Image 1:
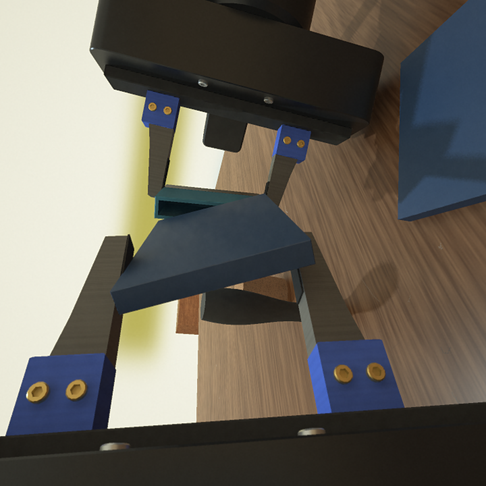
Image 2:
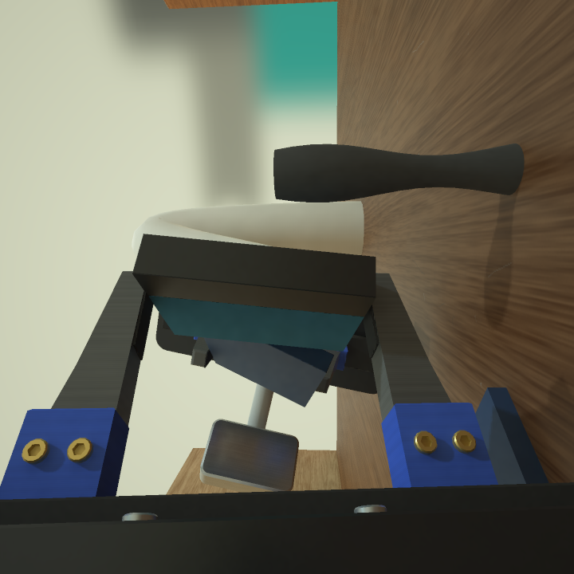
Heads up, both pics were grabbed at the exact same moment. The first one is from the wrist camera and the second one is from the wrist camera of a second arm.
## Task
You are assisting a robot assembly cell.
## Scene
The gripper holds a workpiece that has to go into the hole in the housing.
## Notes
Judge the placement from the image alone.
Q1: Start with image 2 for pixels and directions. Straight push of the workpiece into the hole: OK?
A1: Not yet. Twist the workpiece 20° clockwise, as seen from its tail end. Then slide it straight in.

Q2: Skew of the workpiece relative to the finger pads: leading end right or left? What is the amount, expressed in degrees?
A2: right, 1°

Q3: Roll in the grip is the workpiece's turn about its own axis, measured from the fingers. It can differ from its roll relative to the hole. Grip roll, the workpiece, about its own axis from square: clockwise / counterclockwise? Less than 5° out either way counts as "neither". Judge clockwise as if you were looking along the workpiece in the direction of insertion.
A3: counterclockwise
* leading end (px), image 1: [213, 213]
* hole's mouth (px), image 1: [213, 212]
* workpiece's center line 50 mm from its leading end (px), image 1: [213, 243]
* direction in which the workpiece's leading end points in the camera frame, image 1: [-0.08, -0.28, 0.96]
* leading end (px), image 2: [260, 330]
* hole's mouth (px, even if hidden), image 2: [260, 328]
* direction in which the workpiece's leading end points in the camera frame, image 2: [0.05, -0.41, -0.91]
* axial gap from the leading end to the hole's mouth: 2.4 mm
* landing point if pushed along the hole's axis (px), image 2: [260, 328]
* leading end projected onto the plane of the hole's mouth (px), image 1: [213, 212]
